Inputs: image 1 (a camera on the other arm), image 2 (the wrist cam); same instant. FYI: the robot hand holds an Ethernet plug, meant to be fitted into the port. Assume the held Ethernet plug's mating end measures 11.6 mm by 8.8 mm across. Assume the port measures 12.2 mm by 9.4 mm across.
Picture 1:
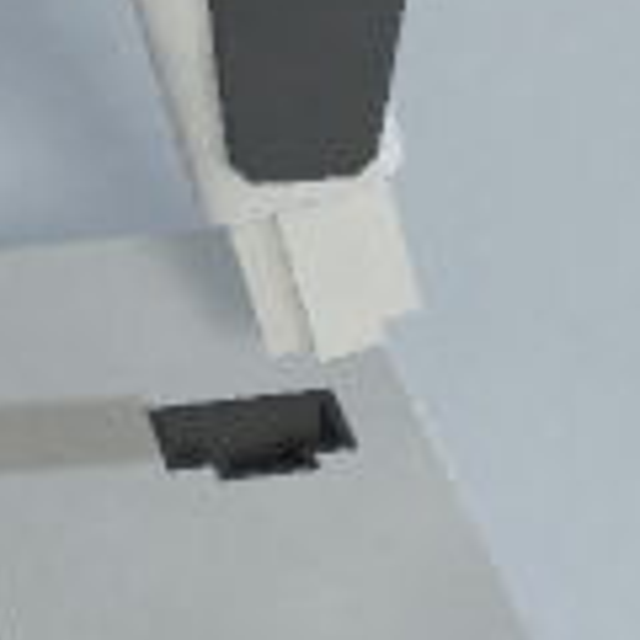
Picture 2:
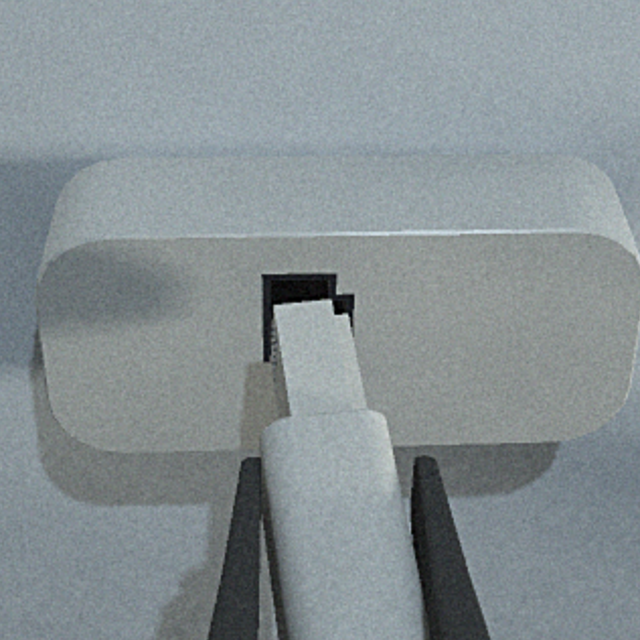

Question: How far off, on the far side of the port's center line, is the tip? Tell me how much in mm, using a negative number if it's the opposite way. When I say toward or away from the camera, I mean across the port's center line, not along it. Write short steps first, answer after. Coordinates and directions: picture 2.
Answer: Picture 2: tip at [299, 330], port at [299, 318]
Picture 1: tip at [337, 309], port at [251, 429]
Let g be the gap along the axis, d the offset away from picture 2's camera, and s the offset to the right in picture 2
s ≈ 0.0 mm
In picture 2 it looks 1.3 mm out along the axis: 0.65 g + 0.76 d = 1.3
In picture 1 it looks 8.8 mm out along the axis: 0.86 g - 0.11 d - 0.5 s = 8.8
Solving: g = 9.4 mm, d = -6.3 mm
Answer: -6.3
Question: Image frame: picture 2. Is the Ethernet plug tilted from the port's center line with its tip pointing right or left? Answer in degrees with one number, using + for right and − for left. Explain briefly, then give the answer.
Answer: Tip at [299, 330]
30 mm back along its center line: [342, 580]
If it were straight, that would be at [303, 536]
The difference has a component of 39.9 px right
At about 10.1 px/mm, that's 39.9 / 10.1 = 4.0 mm
Its tail end leans asin(4.0 / 30) = 8° that way, so its tip points left
Answer: -8
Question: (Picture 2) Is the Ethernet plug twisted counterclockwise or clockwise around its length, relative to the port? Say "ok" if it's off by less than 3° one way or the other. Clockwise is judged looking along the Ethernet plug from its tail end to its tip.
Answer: ok
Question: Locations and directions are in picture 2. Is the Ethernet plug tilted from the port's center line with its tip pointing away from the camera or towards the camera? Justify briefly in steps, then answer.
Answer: Tip at [299, 330]
30 mm back along its center line: [342, 580]
If it were straight, that would be at [303, 536]
The difference has a component of 56.5 px away from the camera
At about 6.99 px/mm, that's 56.5 / 6.99 = 8.1 mm
Its tail end leans asin(8.1 / 30) = 16° that way, so its tip points towards the camera
Answer: towards
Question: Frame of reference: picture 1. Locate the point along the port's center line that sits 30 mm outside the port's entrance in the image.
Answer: [254, 65]
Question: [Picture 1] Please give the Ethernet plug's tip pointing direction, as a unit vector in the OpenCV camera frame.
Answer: [0.12, 0.78, 0.62]
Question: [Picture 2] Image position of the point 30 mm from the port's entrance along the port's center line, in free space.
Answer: [302, 507]
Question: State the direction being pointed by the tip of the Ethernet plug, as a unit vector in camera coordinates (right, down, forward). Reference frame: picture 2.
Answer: [-0.19, -0.70, 0.69]
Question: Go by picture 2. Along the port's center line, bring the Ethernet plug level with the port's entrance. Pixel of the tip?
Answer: [299, 278]
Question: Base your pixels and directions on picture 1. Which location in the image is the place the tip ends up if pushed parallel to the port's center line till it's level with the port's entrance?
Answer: [335, 419]
